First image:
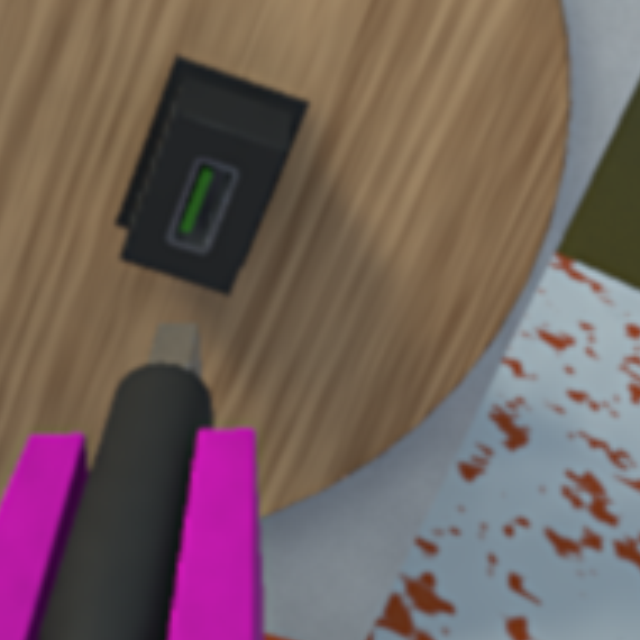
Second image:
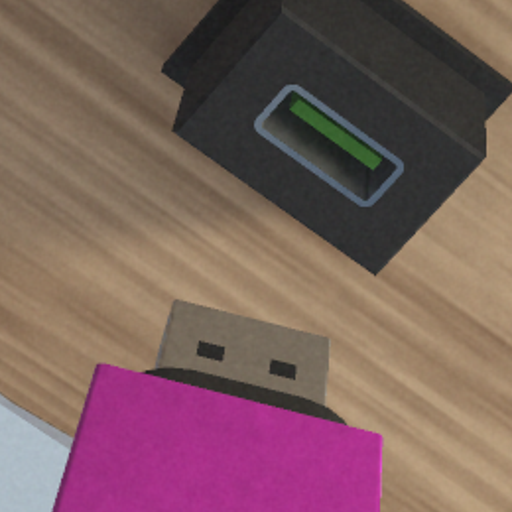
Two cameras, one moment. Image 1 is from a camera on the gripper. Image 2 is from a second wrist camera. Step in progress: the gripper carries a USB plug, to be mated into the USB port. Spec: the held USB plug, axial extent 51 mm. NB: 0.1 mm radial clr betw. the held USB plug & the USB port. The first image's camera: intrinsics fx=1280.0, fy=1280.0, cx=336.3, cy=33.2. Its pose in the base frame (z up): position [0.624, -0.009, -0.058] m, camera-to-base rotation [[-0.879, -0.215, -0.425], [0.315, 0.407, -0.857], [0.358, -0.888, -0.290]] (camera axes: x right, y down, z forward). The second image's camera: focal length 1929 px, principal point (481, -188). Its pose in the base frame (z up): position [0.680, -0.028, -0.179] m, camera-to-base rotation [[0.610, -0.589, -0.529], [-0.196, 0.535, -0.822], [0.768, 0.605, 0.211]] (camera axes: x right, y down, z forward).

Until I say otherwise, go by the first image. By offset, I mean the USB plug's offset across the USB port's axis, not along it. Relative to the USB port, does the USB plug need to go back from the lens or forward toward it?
Forward toward the lens, 4.1 mm.
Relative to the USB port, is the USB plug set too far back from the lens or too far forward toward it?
Too far back from the lens, 4.1 mm.
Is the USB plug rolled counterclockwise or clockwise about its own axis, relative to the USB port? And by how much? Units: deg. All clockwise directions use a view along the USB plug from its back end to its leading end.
22° counterclockwise
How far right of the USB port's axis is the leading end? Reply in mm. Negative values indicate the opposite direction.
+1.2
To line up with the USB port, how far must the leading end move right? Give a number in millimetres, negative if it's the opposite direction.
-1.2
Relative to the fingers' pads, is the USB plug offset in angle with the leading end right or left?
Right
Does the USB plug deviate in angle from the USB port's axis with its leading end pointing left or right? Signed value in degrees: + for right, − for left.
+2
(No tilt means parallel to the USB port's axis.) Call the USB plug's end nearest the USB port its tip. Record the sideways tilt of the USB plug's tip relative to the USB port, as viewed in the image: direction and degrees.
Right, 2°
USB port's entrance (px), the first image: (202, 206)
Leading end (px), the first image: (181, 369)
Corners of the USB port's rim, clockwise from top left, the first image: (200, 161), (234, 172), (204, 250), (170, 239)
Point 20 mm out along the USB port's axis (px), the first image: (187, 280)
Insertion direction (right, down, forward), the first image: [-0.01, -0.32, 0.95]
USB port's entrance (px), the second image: (329, 146)
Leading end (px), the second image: (245, 342)
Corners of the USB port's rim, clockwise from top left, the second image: (292, 88), (398, 166), (366, 202), (259, 125)
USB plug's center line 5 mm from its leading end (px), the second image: (239, 381)
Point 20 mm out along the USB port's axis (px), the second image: (313, 265)
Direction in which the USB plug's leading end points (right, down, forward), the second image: [-0.03, -0.29, 0.96]
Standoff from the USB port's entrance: 32.1 mm
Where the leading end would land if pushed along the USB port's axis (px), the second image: (282, 136)
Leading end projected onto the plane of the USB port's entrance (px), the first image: (206, 235)
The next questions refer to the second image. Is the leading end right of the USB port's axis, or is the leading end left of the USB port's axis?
Left
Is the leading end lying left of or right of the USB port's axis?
Left
